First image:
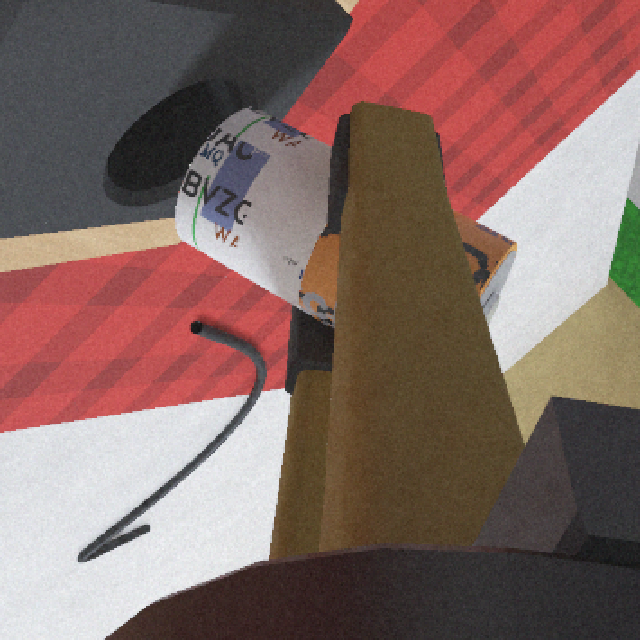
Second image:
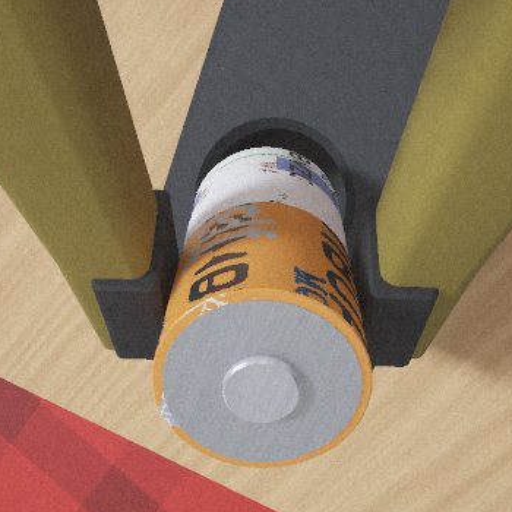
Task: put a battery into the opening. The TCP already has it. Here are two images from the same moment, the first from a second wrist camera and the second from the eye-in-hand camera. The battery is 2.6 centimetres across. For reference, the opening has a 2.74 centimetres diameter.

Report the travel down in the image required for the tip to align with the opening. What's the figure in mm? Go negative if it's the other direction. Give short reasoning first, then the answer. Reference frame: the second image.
Tip at (266, 216), opening at (272, 201)
Gap along the axis ≈ 9.2 mm
Pushed straight in, it lands at (277, 211)
Its miss has a component of 9.2 px down in the image
Scale that way ≈ 5.24 px/mm
Offset = 9.2 / 5.24 = 1.8 mm
So: -1.8

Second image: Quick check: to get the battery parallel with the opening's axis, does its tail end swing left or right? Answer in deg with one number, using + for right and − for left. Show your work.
Tip at (266, 216)
50 mm back along its center line: (261, 386)
If it were straight, that would be at (160, 269)
The difference has a component of 91.3 px right
At about 8.31 px/mm, that's 91.3 / 8.31 = 11.0 mm
Its tail end leans asin(11.0 / 50) = 13° that way, so its tip points left
So: -13

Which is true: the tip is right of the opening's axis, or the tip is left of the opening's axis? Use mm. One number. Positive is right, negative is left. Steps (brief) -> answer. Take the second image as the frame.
Tip at (266, 216), opening at (272, 201)
Gap along the axis ≈ 9.2 mm
Pushed straight in, it lands at (277, 211)
Its miss has a component of 4.9 px right
Scale that way ≈ 5.12 px/mm
Offset = 4.9 / 5.12 = 1.0 mm
So: +1.0

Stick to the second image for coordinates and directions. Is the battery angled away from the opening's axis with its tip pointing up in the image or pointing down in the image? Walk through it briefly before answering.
Tip at (266, 216)
50 mm back along its center line: (261, 386)
If it were straight, that would be at (160, 269)
The difference has a component of 117.6 px down in the image
At about 8.39 px/mm, that's 117.6 / 8.39 = 14.0 mm
Its tail end leans asin(14.0 / 50) = 16° that way, so its tip points up in the image
So: Up

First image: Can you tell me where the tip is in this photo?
(222, 175)

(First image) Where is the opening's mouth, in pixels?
(183, 144)

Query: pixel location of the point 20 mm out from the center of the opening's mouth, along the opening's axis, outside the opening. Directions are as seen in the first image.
(248, 227)

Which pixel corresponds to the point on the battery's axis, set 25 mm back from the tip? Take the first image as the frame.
(345, 242)

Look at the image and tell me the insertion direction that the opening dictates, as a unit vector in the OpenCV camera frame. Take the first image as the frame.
[-0.61, -0.71, 0.34]

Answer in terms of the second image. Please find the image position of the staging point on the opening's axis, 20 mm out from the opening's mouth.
(244, 213)

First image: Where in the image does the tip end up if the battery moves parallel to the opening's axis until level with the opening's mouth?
(193, 138)
